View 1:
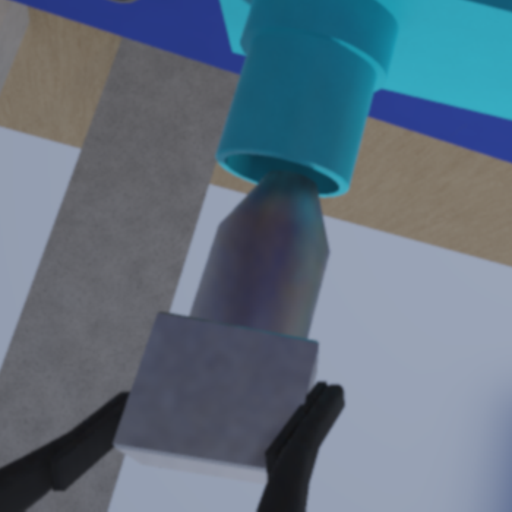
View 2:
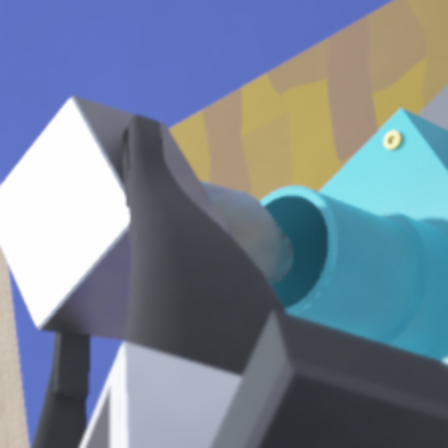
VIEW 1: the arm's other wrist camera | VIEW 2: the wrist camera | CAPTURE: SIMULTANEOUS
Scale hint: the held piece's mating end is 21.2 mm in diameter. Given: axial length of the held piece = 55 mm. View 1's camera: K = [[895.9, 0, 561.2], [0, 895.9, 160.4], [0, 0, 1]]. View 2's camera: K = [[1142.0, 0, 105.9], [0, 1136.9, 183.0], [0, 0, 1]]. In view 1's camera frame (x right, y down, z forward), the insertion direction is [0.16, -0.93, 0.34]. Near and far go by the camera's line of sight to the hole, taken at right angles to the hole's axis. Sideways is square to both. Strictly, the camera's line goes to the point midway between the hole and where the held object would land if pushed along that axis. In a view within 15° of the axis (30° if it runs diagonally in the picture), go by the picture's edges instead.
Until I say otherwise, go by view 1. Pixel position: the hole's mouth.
[282, 175]

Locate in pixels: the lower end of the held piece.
[292, 181]

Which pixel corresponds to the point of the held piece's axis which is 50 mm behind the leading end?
[216, 440]

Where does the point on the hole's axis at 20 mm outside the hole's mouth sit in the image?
[254, 273]

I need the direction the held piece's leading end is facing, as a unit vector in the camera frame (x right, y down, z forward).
[0.13, -0.89, 0.44]

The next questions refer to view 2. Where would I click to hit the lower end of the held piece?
[272, 256]

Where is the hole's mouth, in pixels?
[281, 251]

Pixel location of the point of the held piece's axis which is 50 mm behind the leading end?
[76, 215]

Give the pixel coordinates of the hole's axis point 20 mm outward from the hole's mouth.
[206, 227]

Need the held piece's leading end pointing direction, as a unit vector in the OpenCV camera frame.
[0.72, 0.18, 0.67]

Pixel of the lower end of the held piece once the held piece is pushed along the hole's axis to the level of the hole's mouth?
[274, 257]

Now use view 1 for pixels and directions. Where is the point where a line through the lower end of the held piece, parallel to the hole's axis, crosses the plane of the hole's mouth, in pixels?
[292, 178]

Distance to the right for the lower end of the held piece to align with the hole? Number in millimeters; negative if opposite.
-2.0

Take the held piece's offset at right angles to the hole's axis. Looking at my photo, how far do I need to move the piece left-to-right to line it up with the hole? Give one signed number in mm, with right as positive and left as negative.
-2.0 mm

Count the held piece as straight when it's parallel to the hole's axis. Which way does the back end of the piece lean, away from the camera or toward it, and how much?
Toward the camera, 6 degrees.

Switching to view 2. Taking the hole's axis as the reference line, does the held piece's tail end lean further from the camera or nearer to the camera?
Nearer

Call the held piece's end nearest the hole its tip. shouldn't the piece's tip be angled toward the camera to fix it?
yes

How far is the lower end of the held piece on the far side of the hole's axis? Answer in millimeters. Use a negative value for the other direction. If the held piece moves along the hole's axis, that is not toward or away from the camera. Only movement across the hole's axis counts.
1.3
